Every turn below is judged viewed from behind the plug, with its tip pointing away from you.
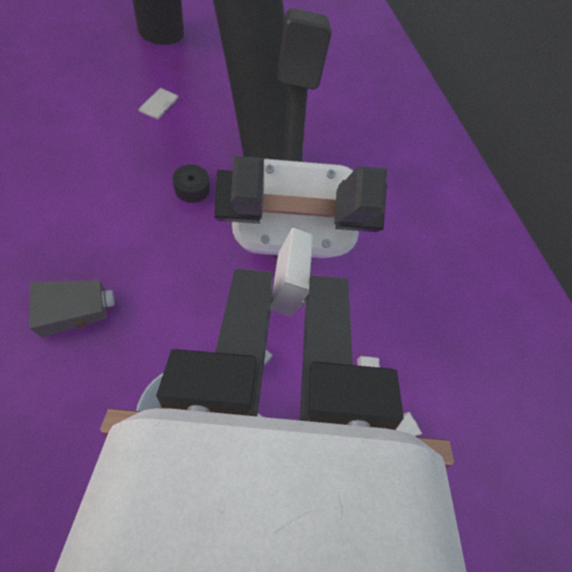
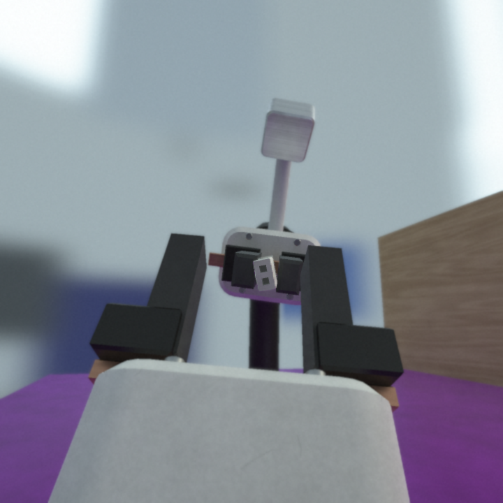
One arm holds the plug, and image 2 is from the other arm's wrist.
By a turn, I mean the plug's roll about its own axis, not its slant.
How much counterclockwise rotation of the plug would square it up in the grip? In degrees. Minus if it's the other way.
18
